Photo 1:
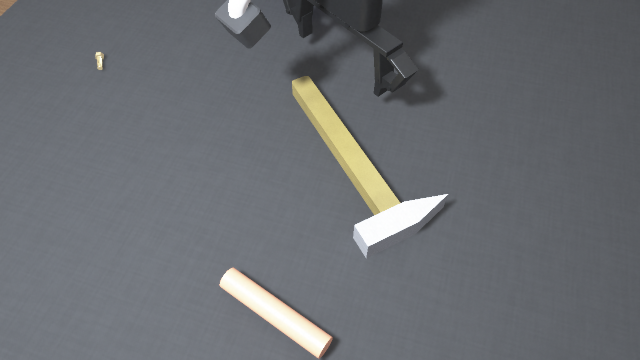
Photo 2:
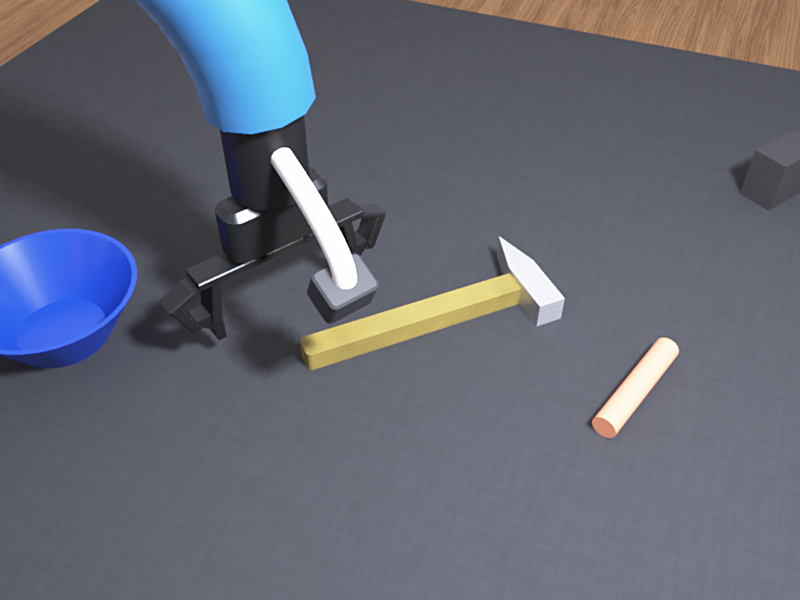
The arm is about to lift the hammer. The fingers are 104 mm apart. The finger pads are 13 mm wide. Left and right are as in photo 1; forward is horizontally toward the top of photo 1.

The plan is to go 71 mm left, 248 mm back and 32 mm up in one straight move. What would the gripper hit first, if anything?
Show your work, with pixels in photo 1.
Path of the gripper's tip: [341, 61] to [245, 283]
Height above the table: 19 mm to 51 mm
Nothing is in the way.
Answer: Nothing
